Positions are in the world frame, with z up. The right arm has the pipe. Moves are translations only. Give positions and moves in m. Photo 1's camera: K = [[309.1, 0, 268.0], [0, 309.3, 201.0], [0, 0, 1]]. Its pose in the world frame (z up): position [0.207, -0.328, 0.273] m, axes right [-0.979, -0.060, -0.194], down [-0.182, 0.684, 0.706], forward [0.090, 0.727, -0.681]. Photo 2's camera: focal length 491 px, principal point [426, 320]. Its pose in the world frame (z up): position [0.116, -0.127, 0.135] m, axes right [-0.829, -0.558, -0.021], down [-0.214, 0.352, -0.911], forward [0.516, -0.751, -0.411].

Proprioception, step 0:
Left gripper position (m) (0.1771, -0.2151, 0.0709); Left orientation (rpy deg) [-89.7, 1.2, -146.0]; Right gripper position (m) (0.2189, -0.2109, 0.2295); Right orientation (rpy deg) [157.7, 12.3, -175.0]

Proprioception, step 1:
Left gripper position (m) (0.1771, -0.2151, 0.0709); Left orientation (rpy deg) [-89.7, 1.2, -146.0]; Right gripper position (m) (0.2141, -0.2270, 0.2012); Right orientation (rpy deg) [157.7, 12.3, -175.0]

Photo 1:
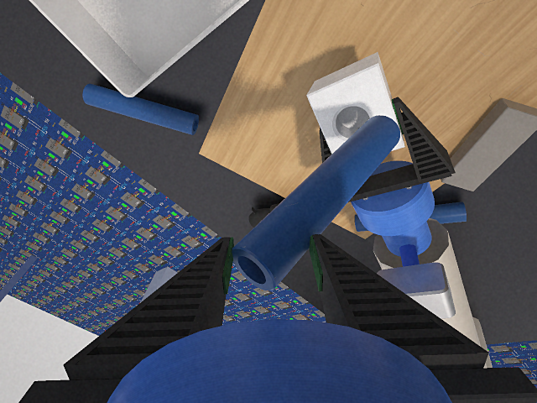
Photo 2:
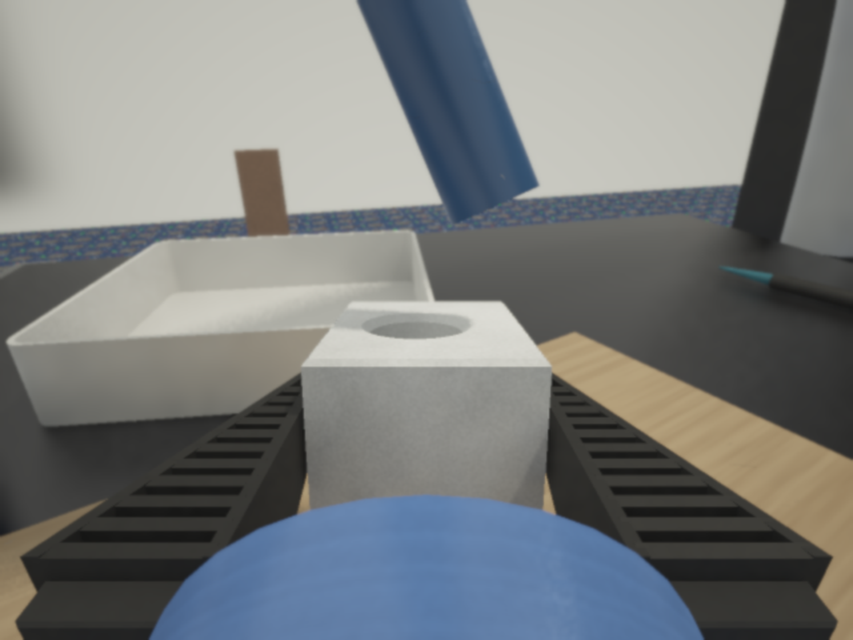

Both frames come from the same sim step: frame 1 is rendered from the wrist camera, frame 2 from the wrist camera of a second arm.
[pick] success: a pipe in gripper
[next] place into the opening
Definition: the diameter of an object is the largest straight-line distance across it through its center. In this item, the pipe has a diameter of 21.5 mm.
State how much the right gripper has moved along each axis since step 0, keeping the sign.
(-0.0048, -0.0161, -0.0283)
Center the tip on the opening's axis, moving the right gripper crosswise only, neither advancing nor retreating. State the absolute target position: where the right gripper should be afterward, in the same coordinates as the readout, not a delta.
(0.2302, -0.2183, 0.2012)
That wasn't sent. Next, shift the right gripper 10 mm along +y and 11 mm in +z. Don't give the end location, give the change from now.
(0.0000, 0.0100, 0.0110)
